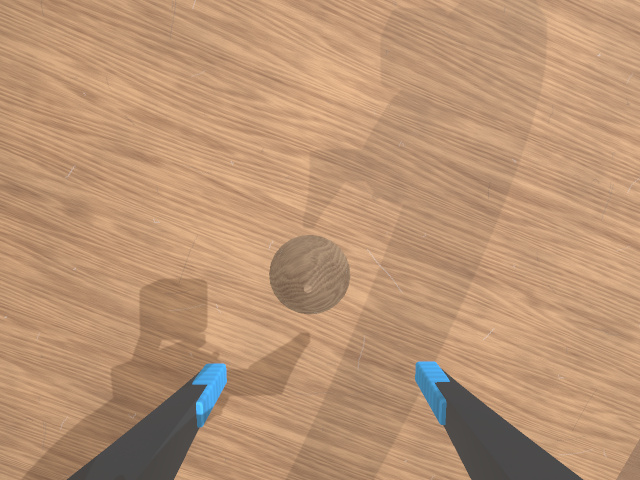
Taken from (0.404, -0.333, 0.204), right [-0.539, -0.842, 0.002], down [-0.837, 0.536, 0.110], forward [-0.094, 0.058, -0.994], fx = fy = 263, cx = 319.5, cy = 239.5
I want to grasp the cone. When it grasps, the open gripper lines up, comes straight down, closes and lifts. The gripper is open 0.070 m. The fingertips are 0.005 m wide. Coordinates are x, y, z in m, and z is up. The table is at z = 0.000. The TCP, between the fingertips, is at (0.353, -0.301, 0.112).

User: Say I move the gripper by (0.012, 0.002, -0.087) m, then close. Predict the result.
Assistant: It slips out of the fingers as they lift.

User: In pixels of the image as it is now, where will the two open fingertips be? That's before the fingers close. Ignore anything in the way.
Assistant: (258, 284) and (359, 283)

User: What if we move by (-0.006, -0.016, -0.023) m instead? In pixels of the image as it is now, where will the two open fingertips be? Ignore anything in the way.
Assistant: (280, 335) and (432, 333)

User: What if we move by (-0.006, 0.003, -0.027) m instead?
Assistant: (248, 350) and (395, 349)

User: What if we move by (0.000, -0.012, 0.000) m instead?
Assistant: (252, 357) and (441, 355)

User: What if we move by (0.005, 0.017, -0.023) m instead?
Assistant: (208, 351) and (359, 349)

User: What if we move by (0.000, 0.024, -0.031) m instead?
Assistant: (208, 359) and (349, 358)

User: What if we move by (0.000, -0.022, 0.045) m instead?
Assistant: (238, 457) and (594, 454)
